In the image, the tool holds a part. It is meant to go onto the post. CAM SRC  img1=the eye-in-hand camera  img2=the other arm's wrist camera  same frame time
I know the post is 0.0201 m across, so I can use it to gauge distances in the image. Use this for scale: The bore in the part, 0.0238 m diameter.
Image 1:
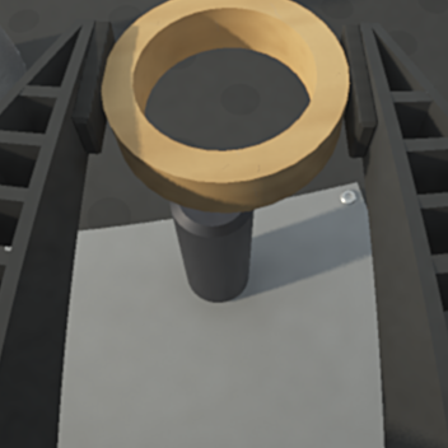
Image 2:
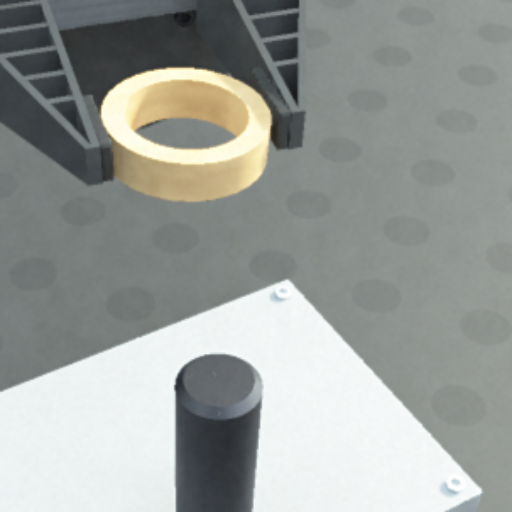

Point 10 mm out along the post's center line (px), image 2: (220, 348)
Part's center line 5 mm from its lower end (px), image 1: (225, 88)
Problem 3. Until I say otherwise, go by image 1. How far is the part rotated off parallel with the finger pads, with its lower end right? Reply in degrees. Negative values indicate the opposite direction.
+3
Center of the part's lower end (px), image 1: (227, 110)
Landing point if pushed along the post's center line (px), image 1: (229, 246)
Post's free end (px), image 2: (219, 379)
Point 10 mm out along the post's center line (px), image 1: (210, 174)
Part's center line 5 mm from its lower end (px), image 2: (185, 129)
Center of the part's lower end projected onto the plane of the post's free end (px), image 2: (184, 343)
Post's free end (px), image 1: (211, 195)
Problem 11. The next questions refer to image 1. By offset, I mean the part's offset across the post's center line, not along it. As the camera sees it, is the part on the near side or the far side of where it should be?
the near side
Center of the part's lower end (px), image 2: (184, 151)
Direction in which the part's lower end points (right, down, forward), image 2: [-0.05, 0.68, 0.73]
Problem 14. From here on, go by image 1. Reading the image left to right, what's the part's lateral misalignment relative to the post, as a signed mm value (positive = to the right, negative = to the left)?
+3.4 mm
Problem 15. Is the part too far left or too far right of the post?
right
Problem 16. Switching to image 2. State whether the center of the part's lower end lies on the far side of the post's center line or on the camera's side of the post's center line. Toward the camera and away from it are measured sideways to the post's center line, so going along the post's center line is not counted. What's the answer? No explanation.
Far side
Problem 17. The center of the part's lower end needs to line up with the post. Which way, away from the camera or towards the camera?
Towards
